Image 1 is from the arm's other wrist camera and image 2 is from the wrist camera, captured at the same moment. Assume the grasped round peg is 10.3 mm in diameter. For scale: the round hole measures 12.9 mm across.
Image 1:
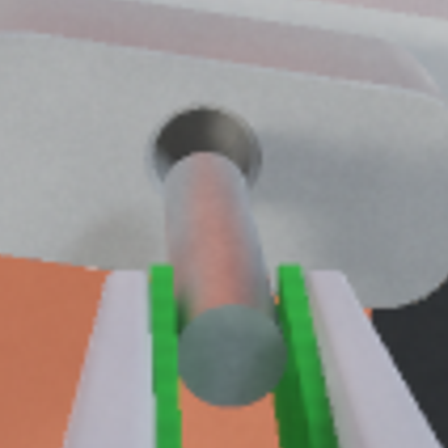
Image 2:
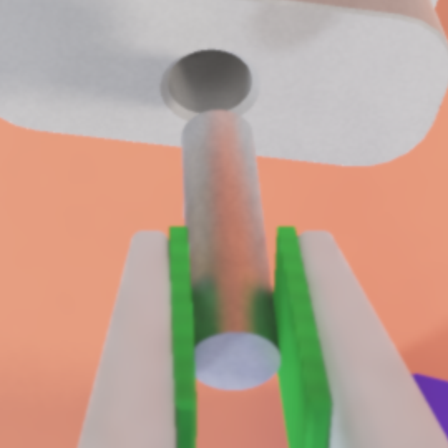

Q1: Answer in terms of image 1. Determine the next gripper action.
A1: It's lined up and straight, so guide it straight in.
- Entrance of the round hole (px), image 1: (203, 159)
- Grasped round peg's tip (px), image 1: (204, 192)
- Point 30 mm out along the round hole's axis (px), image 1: (221, 276)
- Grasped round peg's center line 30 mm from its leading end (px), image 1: (226, 329)
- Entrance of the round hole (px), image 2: (210, 87)
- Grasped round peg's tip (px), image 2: (217, 137)
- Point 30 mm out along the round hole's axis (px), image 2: (223, 251)
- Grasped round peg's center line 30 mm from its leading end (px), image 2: (231, 325)
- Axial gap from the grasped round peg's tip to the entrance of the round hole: 10.3 mm
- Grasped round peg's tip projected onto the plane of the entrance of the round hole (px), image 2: (213, 88)
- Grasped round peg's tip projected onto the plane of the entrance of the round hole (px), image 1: (199, 158)
